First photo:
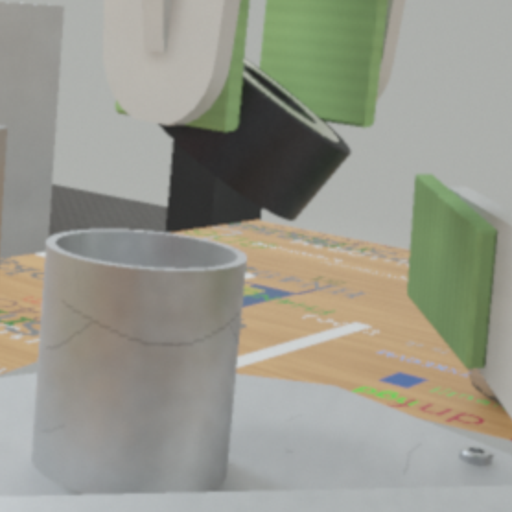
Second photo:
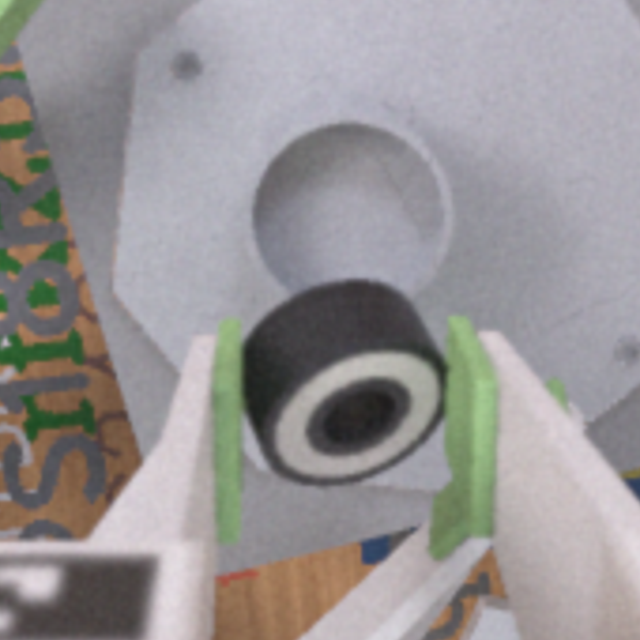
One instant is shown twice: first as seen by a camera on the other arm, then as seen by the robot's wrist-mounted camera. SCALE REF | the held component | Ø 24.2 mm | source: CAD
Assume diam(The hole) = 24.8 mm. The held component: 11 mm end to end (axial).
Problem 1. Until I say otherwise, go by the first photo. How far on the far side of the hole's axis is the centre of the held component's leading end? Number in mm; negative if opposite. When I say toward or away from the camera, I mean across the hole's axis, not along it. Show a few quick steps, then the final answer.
Leading end at [219, 157], hole at [146, 248]
Gap along the axis ≈ 14.5 mm
Pushed straight in, it lands at [208, 271]
Its miss has a component of 17.6 px towards the camera
Scale that way ≈ 1.49 px/mm
Offset = 17.6 / 1.49 = 11.8 mm
Answer: -11.8
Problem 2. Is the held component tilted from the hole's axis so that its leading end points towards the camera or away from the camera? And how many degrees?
5° away
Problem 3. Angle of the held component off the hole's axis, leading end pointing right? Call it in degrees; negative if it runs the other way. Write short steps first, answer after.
Leading end at [219, 157]
10 mm back along its center line: [269, 94]
If it were straight, that would be at [226, 77]
The difference has a component of 44.9 px right
At about 8.21 px/mm, that's 44.9 / 8.21 = 5.5 mm
Its tail end leans asin(5.5 / 10) = 33° that way, so its leading end points left
Answer: -33
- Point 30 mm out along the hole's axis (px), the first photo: [164, 26]
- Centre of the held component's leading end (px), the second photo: [327, 355]
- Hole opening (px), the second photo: [348, 218]
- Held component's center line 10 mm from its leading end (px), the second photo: [356, 413]
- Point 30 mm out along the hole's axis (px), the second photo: [362, 271]
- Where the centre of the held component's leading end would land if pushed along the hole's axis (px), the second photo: [323, 324]
